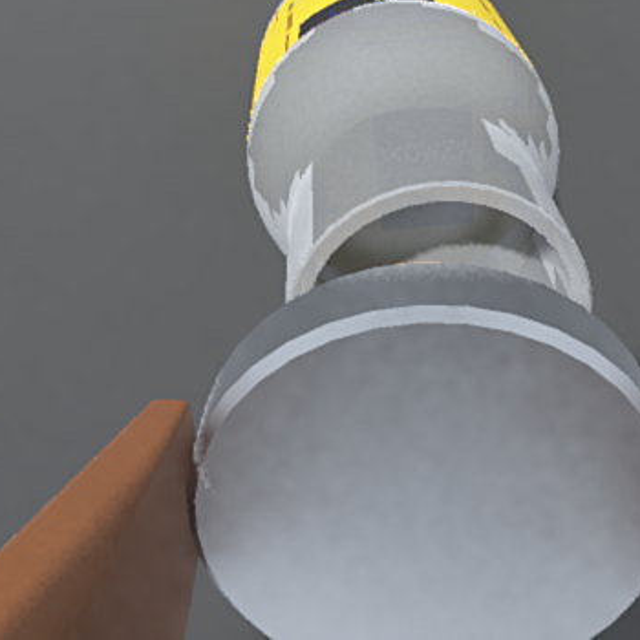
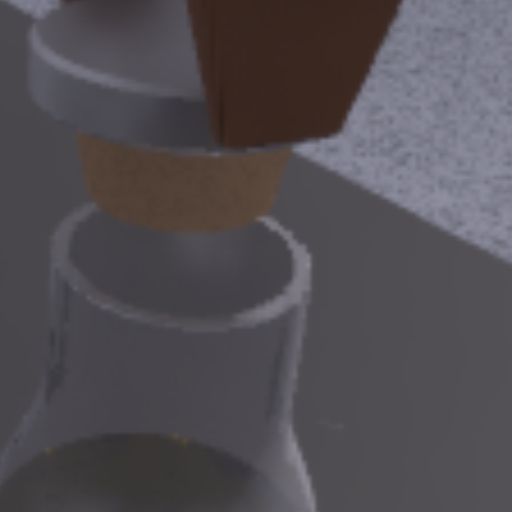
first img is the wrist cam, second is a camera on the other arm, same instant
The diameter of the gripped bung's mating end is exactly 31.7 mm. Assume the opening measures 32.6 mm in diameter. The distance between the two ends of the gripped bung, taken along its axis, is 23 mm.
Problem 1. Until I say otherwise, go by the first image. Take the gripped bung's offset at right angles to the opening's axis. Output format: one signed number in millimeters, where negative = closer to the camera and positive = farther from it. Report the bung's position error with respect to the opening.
-0.8

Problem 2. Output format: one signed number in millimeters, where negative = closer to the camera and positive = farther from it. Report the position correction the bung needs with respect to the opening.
0.8

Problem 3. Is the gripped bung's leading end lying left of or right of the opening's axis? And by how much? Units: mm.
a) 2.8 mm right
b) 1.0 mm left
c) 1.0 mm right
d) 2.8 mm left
d

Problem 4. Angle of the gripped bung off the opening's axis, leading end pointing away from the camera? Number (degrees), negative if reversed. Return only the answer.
1

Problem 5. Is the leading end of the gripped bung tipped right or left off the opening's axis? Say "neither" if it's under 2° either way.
Right

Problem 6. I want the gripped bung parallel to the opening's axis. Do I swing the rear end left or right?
Right

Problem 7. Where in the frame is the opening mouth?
(440,321)

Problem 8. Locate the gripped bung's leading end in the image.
(424,363)

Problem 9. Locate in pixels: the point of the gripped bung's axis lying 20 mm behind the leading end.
(430,494)

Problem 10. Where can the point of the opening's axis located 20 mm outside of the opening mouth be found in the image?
(466,435)

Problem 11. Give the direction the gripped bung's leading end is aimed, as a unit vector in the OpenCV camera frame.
[0.01, -0.40, 0.92]

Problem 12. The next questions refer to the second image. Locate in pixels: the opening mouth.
(181,252)

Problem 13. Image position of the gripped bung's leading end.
(179,192)

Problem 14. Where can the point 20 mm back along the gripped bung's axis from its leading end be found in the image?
(189,58)

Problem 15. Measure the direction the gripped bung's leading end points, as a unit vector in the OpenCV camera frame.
[-0.05, 0.94, 0.34]

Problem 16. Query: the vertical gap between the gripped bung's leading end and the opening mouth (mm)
8.2 mm

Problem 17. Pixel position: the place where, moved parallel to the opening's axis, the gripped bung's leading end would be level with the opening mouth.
(174,242)

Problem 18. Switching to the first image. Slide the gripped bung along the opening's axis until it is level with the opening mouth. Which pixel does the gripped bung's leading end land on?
(416,321)
